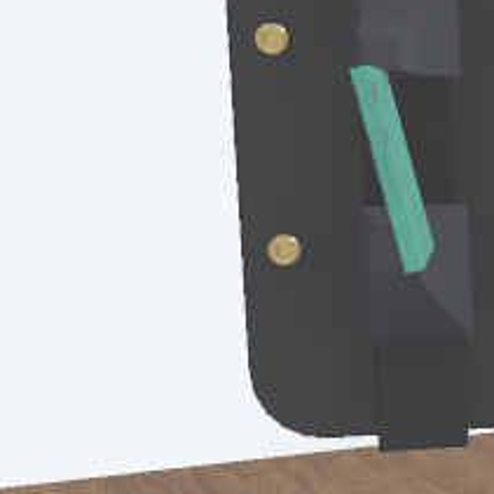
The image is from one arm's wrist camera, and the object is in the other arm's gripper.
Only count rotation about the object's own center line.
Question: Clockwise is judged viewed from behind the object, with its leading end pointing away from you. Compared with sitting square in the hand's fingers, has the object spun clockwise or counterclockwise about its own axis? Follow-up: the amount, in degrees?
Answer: clockwise, 12.1 degrees

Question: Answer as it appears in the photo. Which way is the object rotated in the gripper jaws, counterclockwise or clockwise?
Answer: counterclockwise

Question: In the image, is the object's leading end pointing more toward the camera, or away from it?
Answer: toward

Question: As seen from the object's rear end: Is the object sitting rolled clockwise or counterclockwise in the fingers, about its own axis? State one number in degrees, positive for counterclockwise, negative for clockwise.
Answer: -12.1
